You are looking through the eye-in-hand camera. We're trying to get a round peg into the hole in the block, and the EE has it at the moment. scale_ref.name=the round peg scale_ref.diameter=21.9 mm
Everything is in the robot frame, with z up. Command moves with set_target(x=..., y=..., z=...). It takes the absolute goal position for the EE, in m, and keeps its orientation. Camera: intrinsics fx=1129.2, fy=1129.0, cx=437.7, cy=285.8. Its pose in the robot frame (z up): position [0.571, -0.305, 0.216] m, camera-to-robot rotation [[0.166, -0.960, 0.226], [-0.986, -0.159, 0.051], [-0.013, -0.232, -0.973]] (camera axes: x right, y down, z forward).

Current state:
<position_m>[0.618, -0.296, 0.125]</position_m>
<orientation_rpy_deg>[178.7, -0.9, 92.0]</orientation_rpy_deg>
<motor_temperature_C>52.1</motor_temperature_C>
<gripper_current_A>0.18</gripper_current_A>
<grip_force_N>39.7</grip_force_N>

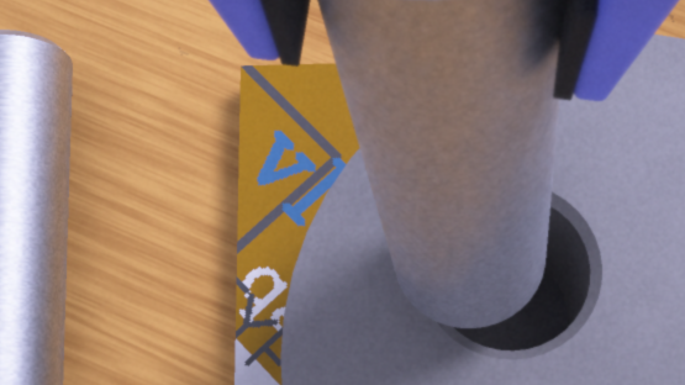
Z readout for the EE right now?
0.125
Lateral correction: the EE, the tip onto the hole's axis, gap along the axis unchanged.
set_target(x=0.619, y=-0.302, z=0.125)
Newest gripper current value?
0.18 A
